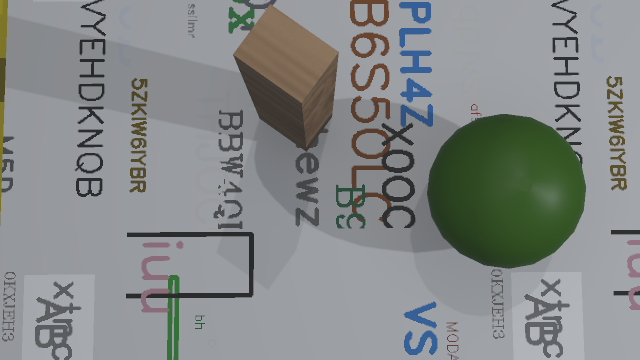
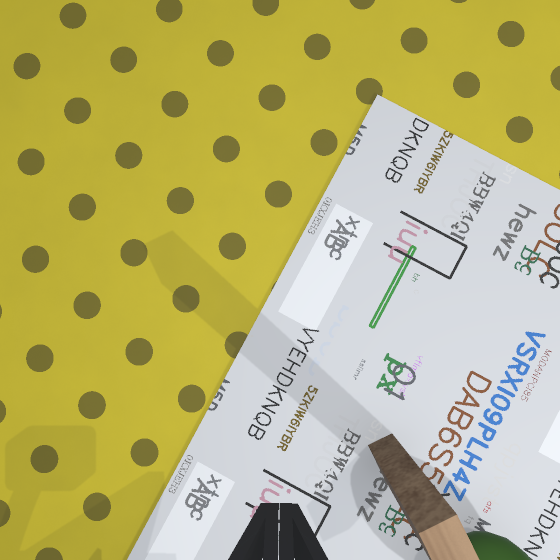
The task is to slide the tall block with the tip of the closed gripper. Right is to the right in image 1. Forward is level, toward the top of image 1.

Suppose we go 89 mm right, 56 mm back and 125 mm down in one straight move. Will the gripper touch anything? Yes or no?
No
